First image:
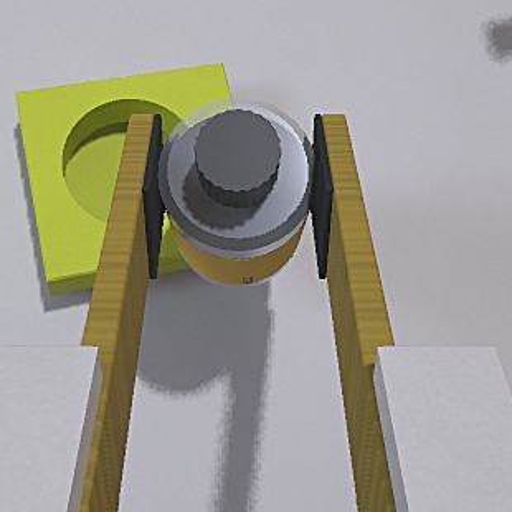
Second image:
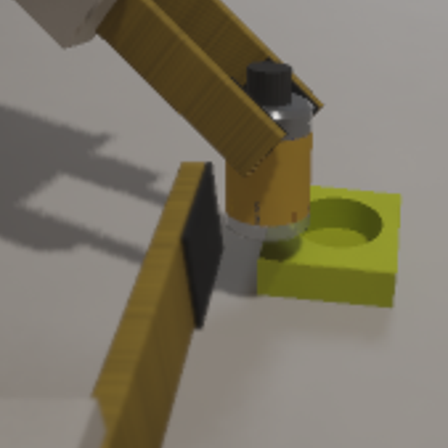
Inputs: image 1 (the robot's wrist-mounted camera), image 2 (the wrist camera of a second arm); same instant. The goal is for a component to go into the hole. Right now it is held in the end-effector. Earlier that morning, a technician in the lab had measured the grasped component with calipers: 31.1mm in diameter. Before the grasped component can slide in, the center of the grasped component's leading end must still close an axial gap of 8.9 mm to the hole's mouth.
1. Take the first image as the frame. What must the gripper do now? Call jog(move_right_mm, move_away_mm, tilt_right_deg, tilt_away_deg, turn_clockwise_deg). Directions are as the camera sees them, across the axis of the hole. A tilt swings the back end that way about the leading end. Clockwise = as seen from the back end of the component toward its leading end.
jog(-30.5, 12.6, 8, 5, 0)

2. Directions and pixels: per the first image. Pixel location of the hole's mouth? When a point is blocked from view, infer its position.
[132, 161]

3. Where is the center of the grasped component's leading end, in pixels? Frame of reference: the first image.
[237, 227]

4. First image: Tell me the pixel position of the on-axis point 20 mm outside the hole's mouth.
[134, 131]

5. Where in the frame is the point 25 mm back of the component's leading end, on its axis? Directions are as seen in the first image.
[237, 201]

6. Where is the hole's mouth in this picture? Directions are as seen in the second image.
[338, 221]

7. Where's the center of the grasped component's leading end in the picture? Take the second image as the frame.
[267, 226]

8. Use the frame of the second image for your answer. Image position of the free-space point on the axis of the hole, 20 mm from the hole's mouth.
[340, 178]

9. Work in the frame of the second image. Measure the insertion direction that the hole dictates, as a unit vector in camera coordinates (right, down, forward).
[-0.08, 0.83, 0.56]

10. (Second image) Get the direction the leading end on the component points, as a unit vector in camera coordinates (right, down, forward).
[-0.07, 0.91, 0.42]

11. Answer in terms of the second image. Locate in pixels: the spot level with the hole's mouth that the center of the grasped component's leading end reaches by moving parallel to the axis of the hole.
[267, 245]

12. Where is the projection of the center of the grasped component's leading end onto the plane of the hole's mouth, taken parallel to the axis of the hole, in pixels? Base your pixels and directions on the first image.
[232, 237]

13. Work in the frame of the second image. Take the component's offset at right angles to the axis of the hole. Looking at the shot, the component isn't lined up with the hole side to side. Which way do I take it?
Right
